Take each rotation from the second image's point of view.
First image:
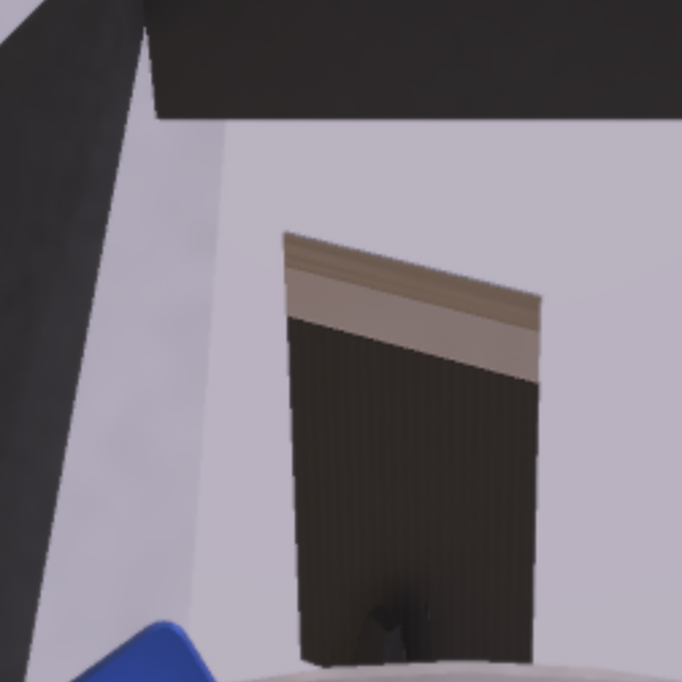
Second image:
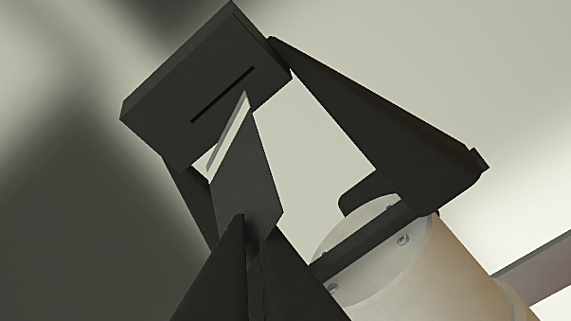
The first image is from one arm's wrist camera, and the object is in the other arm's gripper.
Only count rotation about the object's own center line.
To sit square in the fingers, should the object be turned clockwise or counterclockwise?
Counterclockwise
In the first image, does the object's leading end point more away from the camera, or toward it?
Toward
